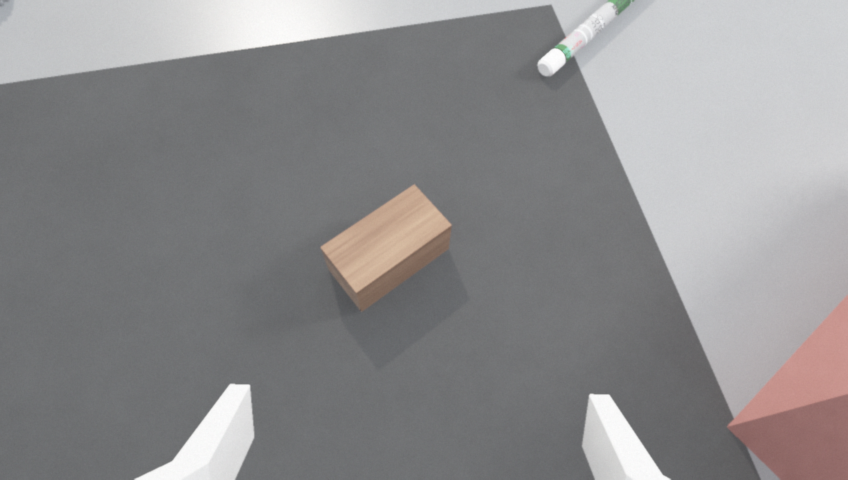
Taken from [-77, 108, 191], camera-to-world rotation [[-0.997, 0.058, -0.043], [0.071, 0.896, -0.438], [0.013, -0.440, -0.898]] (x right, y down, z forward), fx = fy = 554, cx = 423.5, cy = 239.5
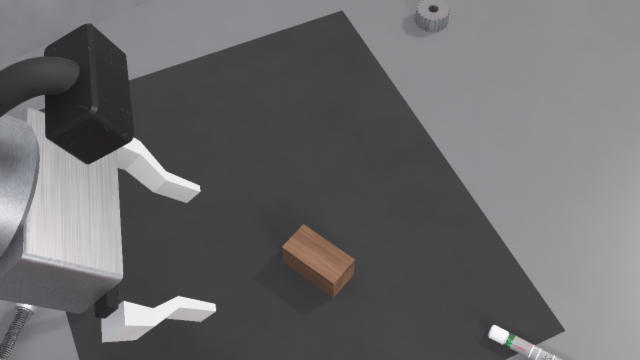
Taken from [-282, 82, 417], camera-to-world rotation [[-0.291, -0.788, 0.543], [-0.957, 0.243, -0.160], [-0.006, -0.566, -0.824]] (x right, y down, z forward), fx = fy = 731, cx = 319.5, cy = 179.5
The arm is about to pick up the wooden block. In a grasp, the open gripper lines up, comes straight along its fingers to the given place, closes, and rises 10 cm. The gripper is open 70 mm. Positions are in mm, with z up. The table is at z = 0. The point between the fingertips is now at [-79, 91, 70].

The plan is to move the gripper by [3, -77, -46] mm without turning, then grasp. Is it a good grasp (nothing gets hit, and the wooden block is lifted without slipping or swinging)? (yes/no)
no
